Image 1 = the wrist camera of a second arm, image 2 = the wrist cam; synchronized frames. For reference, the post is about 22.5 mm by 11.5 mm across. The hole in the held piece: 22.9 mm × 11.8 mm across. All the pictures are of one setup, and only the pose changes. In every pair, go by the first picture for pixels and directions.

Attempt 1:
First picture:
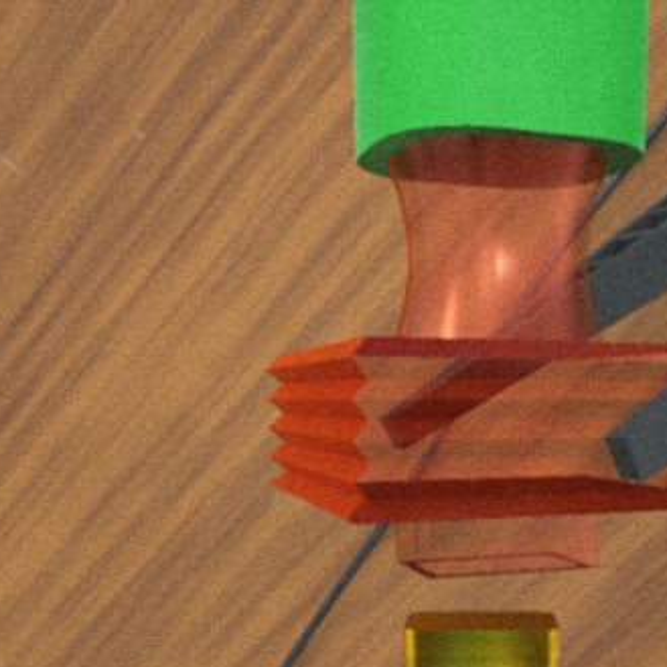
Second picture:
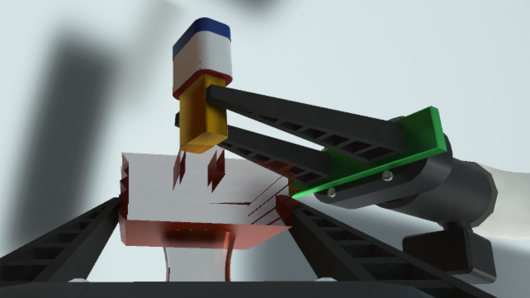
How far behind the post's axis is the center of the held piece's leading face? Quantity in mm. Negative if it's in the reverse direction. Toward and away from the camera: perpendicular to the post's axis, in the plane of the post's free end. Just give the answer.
4.2
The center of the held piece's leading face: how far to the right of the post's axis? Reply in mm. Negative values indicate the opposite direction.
2.2
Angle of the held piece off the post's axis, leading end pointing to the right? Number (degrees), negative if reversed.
-0.1
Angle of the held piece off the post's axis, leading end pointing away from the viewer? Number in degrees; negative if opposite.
-1.1
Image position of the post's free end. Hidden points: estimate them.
(481, 620)

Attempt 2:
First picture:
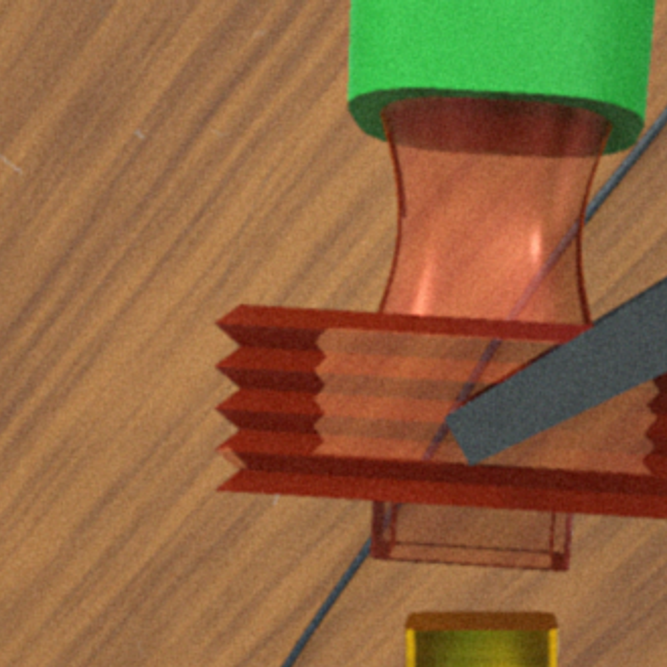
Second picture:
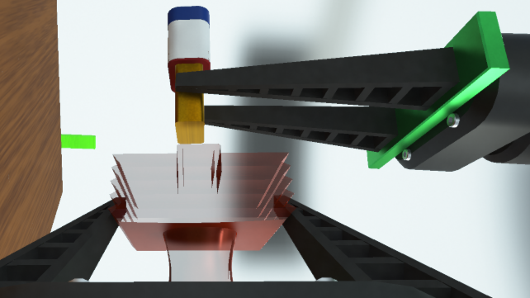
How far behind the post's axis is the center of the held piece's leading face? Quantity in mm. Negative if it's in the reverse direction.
-2.9
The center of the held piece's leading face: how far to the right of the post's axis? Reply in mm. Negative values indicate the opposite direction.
-1.5
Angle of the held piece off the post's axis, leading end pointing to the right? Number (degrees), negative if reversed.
-3.4
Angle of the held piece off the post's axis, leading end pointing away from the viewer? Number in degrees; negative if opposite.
0.2
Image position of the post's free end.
(481, 620)

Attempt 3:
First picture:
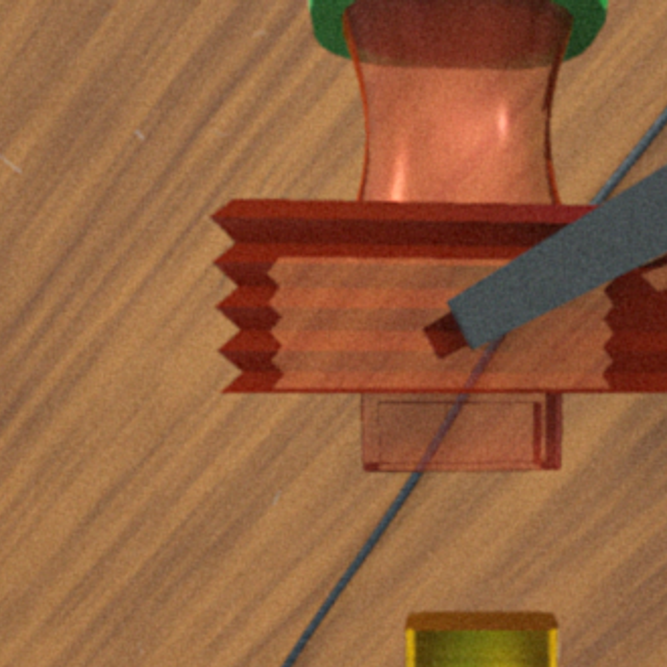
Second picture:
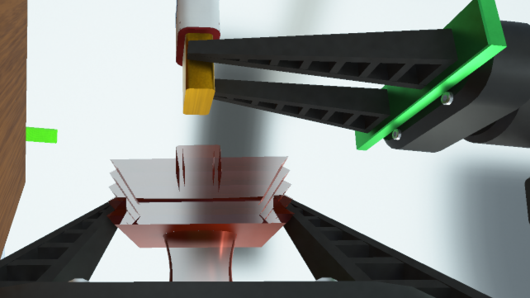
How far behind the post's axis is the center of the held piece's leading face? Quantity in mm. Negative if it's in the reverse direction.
0.0
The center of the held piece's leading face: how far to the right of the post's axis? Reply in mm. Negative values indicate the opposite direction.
-3.3
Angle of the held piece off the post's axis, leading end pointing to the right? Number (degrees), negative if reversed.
0.0
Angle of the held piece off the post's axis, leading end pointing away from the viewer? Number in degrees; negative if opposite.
0.0
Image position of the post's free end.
(481, 620)

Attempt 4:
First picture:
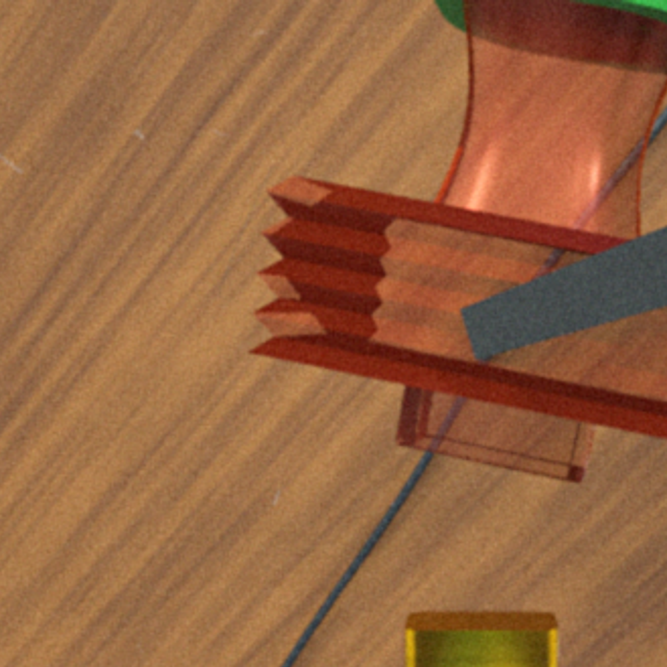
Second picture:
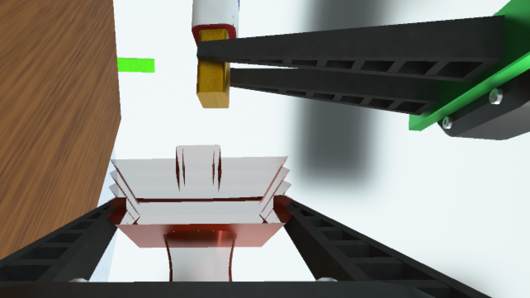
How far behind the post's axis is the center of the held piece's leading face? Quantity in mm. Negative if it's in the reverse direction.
5.0
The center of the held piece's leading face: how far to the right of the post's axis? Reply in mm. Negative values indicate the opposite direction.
1.9
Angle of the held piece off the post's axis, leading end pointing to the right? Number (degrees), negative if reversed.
-10.7
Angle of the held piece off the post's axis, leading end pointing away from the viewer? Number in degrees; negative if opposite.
5.0
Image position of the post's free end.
(481, 620)

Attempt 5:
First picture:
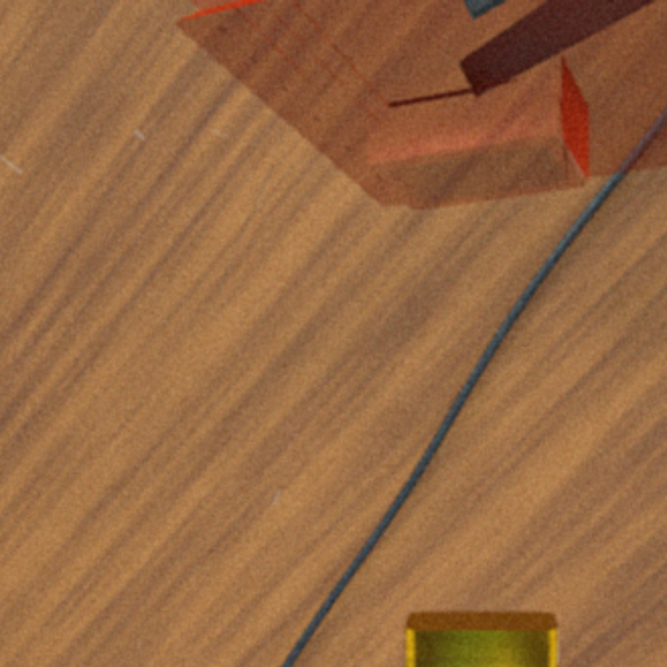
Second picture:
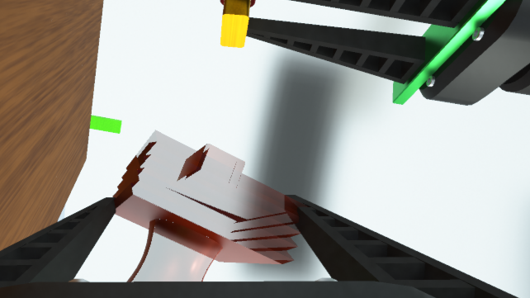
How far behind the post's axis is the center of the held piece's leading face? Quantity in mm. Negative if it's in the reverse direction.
1.8
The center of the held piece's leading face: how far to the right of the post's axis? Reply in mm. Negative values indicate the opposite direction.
-0.4
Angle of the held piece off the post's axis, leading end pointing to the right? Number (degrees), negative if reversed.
-0.9
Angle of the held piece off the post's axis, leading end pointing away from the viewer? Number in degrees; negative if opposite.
-13.4
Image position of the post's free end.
(481, 620)

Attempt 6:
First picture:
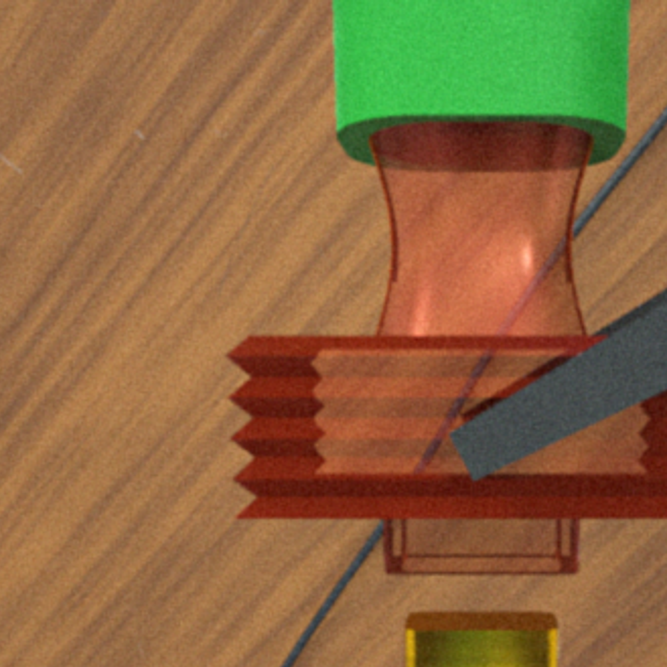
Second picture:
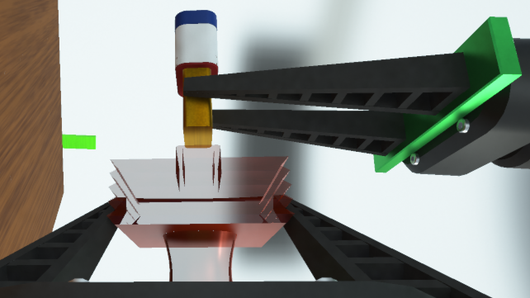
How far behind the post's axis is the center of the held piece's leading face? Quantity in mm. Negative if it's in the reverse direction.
0.0
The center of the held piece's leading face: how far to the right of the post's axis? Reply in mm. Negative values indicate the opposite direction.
0.0
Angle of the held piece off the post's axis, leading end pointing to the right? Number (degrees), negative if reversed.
0.0
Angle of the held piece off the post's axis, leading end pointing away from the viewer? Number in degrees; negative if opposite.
0.0
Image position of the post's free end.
(481, 620)
